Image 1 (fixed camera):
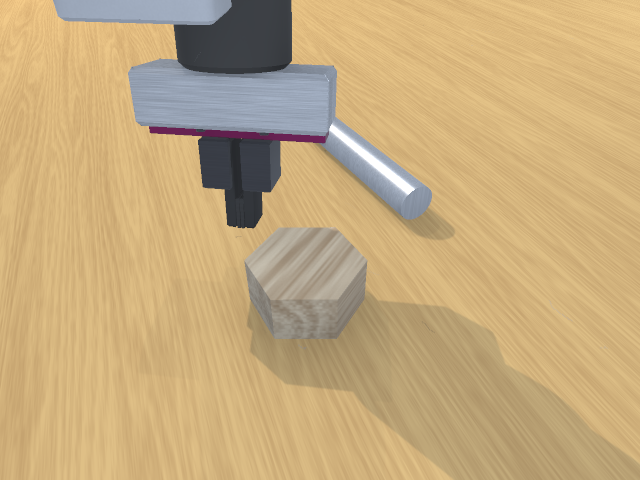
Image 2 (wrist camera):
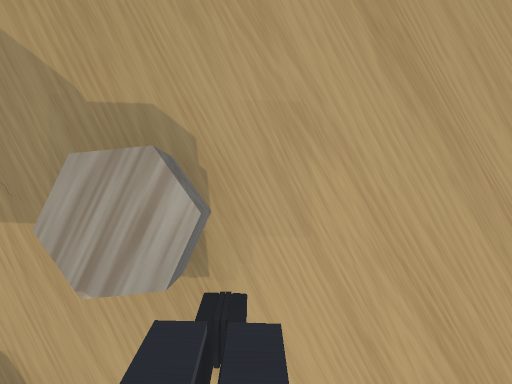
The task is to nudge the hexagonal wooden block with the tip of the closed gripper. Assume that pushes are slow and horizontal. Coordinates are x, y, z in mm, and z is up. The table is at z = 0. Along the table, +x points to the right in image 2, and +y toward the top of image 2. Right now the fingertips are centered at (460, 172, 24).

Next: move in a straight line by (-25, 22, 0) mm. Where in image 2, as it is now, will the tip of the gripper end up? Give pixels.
(163, 256)

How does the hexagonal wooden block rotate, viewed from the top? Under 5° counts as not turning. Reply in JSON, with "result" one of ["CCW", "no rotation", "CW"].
{"result": "no rotation"}

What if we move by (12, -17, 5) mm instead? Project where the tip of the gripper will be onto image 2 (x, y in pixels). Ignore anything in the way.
(255, 361)
